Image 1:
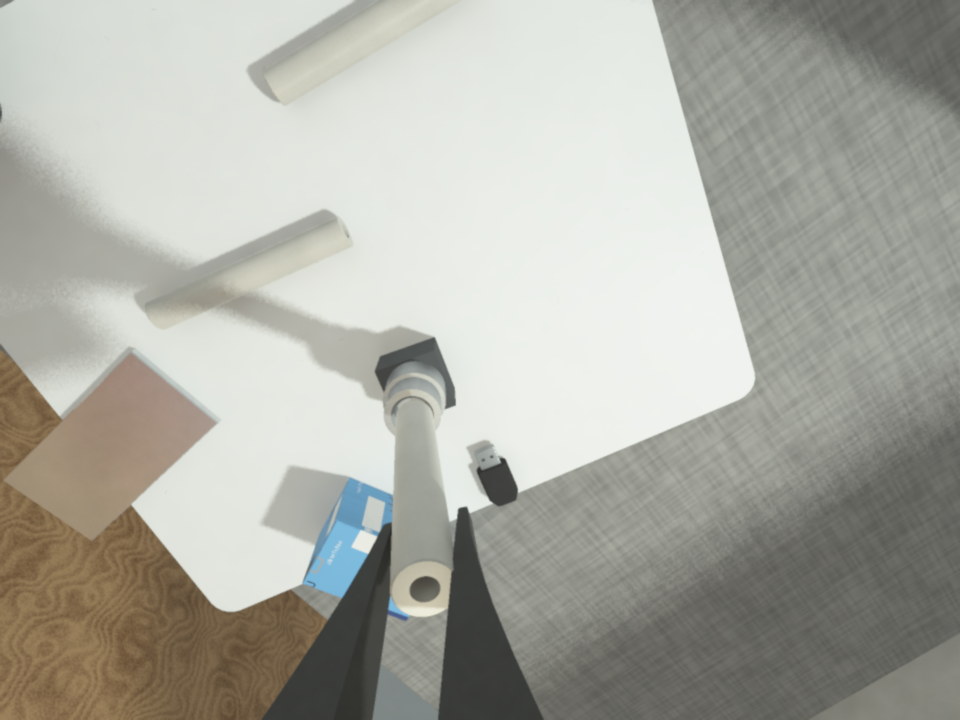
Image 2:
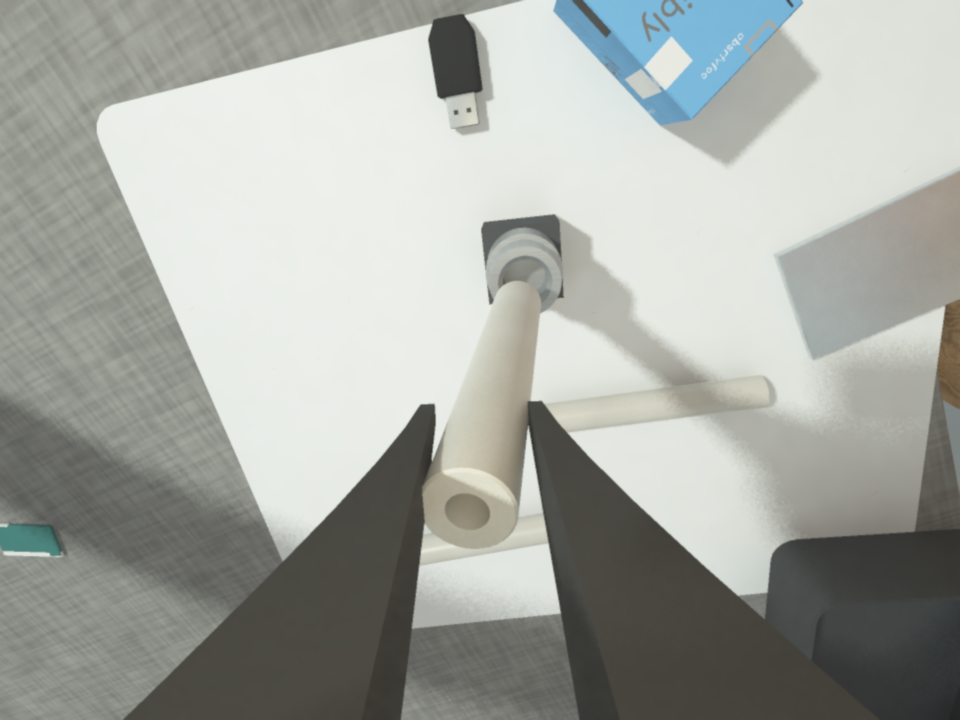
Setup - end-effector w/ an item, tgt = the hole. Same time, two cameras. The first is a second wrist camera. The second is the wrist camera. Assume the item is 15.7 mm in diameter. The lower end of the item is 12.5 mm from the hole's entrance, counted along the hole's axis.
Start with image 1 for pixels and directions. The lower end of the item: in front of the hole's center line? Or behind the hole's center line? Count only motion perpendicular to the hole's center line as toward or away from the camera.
in front
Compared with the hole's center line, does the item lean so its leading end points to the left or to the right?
left
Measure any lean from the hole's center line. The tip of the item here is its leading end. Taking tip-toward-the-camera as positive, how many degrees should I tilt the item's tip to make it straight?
4 degrees
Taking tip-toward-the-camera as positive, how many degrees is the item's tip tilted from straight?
-4 degrees
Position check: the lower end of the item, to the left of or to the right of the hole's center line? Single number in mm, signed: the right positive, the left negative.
1.0
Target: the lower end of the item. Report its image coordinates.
[414, 418]
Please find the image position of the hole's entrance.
[412, 415]
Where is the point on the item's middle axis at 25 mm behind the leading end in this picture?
[416, 443]
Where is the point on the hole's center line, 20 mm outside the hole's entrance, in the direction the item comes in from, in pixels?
[409, 436]
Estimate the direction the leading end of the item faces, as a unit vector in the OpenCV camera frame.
[-0.14, -0.27, 0.95]
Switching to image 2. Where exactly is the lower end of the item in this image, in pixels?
[517, 303]
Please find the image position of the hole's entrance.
[525, 282]
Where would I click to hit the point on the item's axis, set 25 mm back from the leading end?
[511, 329]
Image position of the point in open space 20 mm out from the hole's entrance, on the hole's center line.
[526, 297]
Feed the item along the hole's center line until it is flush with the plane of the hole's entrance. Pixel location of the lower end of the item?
[517, 294]
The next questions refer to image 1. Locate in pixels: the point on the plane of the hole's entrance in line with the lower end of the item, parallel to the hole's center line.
[415, 406]
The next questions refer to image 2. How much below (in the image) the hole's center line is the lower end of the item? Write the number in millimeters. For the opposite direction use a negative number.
4.2
